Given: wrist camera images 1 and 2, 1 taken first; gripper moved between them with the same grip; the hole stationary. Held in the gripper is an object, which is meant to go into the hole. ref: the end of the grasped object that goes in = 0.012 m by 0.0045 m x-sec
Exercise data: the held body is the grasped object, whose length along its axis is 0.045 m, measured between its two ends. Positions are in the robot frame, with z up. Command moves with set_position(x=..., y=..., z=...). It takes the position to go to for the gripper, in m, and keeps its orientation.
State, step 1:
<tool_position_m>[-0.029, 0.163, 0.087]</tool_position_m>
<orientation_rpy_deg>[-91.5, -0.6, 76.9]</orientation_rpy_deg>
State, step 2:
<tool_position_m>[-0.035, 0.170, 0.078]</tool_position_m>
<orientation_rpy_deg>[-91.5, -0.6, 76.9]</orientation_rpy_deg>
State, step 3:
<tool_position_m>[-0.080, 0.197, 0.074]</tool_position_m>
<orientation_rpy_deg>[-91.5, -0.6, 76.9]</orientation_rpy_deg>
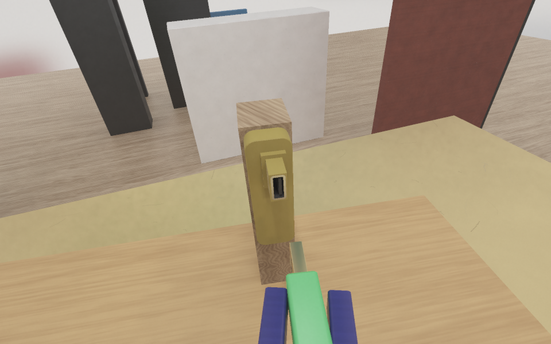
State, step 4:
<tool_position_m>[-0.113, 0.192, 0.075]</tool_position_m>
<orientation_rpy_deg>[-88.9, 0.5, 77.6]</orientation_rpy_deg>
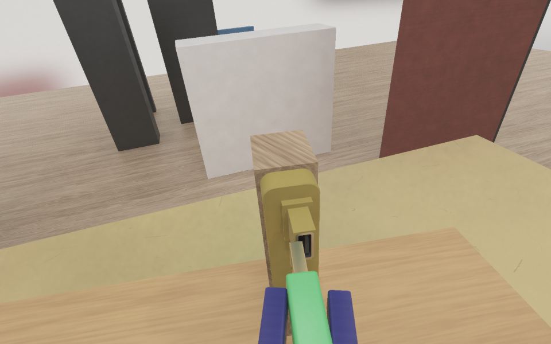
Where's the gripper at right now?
[-0.113, 0.192, 0.075]
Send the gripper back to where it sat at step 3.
set_position(x=-0.080, y=0.197, z=0.074)
